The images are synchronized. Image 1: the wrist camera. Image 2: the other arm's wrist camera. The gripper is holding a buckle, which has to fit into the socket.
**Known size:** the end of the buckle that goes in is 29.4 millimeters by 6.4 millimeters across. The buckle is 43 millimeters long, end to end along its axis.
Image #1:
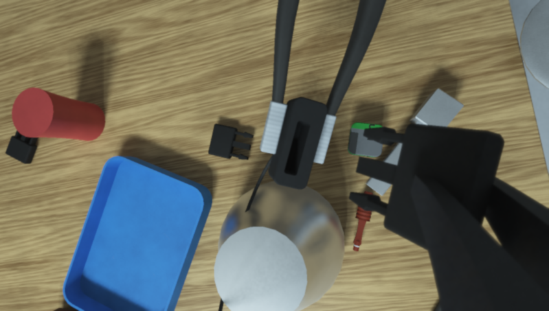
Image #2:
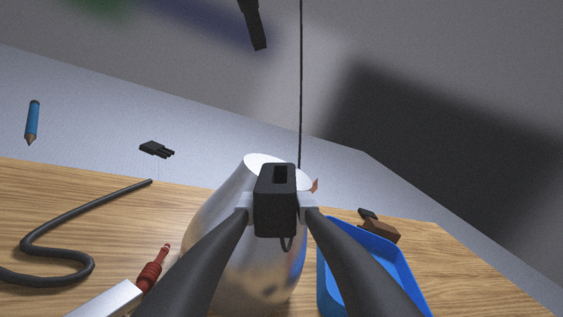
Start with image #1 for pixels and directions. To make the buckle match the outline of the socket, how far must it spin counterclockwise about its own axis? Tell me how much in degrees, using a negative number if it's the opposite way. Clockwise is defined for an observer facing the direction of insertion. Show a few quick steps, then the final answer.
Across its leading end, its midline runs from [355, 199] to [371, 129]
Matched to the socket, that would run from [353, 199] to [373, 130]
So it's rolled about 4° counterclockwise
Answer: -4

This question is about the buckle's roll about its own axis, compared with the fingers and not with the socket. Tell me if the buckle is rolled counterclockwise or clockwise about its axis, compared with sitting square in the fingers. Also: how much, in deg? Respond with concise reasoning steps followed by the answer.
Across its leading end, its midline runs from [355, 199] to [371, 129]
Square in the fingers, that would run from [361, 199] to [365, 129]
So it's rolled about 12° clockwise
Answer: 12° clockwise

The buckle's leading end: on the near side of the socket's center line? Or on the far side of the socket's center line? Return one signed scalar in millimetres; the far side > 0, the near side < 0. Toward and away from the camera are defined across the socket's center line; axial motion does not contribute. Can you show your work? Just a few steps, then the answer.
Image #1: leading end at [363, 165], socket at [297, 148]
Image #2: leading end at [260, 46], socket at [280, 173]
Let g be the gap along the axis, d the offset away from image #1's camera, and s the offset downward in image #1
s ≈ -2.8 mm
In image #1 it looks 24.8 mm out along the axis: 0.26 g + 0.97 d + 0.03 s = 24.8
In image #2 it looks 60.3 mm out along the axis: 0.95 g + 0.04 d + 0.31 s = 60.3
Solving: g = 64.0 mm, d = 8.5 mm
Answer: 8.5

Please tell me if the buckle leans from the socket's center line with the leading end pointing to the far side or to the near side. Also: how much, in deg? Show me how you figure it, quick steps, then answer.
Leading end at [363, 165]
30 mm back along its center line: [434, 186]
If it were straight, that would be at [412, 181]
The difference has a component of 24.3 px to the far side
At about 3.2 px/mm, that's 24.3 / 3.2 = 7.6 mm
Its back end leans asin(7.6 / 30) = 15° that way, so its leading end points to the near side
Answer: 15° to the near side

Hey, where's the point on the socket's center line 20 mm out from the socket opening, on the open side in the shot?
[306, 152]

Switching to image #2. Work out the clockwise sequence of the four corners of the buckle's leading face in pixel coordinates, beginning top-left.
[251, 43], [266, 39], [266, 48], [255, 51]

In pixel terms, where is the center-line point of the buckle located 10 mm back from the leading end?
[254, 23]

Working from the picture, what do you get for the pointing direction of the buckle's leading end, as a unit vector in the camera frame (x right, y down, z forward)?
[0.26, 0.93, 0.25]

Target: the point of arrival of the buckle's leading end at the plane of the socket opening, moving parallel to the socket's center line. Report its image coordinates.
[263, 174]

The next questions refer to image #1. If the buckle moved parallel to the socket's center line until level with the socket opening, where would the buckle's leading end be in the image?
[312, 148]
